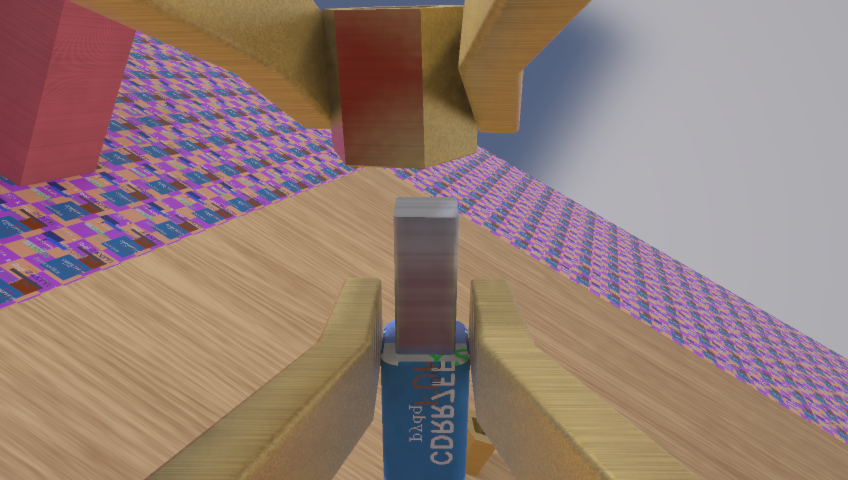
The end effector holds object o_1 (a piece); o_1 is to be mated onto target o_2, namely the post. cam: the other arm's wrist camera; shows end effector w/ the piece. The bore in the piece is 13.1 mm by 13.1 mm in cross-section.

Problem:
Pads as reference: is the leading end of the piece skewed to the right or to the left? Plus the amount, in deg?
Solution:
0°

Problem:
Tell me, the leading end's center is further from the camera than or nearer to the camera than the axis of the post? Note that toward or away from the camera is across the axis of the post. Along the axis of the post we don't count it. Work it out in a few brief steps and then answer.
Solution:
Leading end at (403, 151), post at (426, 206)
Gap along the axis ≈ 10.9 mm
Pushed straight on, it lands at (403, 203)
Its miss has a component of 3.0 px further from the camera
Scale that way ≈ 1.56 px/mm
Offset = 3.0 / 1.56 = 1.9 mm
So: Further

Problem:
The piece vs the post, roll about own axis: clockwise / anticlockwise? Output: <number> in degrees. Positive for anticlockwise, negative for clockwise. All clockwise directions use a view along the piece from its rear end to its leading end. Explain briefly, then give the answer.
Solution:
Across its leading end, its midline runs from (337, 149) to (472, 153)
Matched to the post, that would run from (333, 152) to (473, 149)
So it's rolled about 13° clockwise
So: -13
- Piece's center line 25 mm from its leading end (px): (397, 16)
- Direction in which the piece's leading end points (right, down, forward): [0.02, 0.92, 0.38]
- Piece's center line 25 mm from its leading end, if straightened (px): (401, 16)
